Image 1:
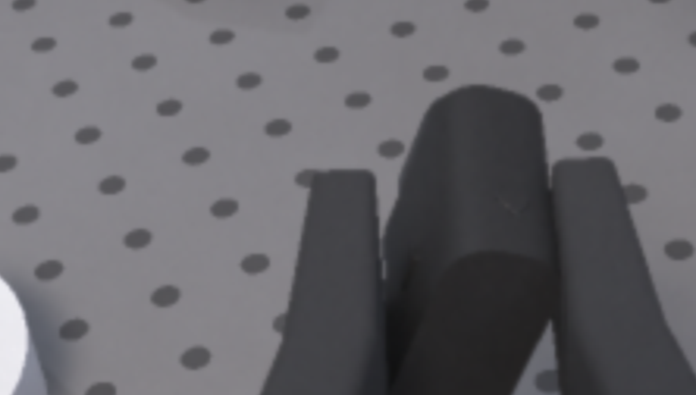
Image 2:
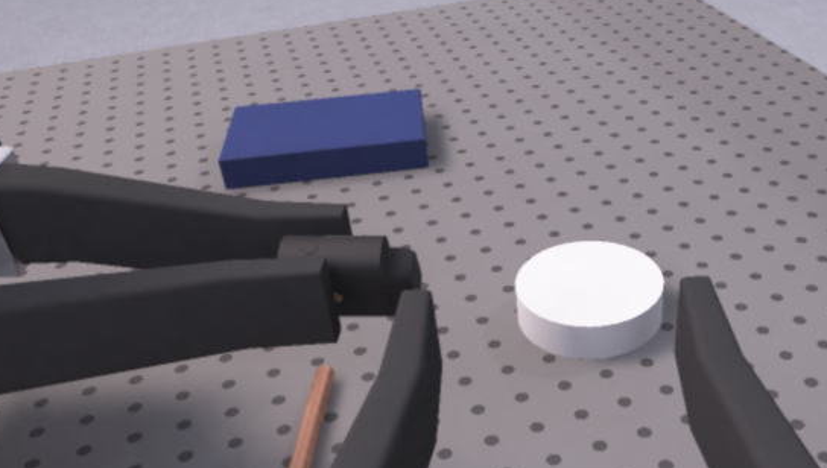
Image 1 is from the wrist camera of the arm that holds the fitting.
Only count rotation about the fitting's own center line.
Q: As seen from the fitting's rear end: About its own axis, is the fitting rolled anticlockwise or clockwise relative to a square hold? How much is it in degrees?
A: 20° clockwise
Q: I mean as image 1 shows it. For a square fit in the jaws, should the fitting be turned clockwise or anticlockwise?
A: anticlockwise
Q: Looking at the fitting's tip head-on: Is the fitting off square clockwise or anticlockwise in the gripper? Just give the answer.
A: anticlockwise
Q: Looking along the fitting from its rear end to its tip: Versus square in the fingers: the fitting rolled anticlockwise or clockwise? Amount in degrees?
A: 20° clockwise
